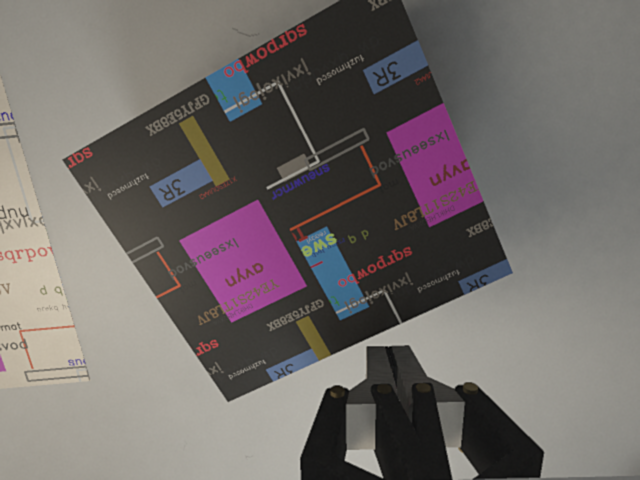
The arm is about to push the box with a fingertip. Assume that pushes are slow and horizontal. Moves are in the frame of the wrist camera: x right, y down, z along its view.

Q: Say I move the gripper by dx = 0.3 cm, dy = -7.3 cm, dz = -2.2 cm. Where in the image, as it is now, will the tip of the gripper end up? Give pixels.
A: (405, 172)

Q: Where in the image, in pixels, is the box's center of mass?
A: (300, 200)

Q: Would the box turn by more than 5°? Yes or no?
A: Yes
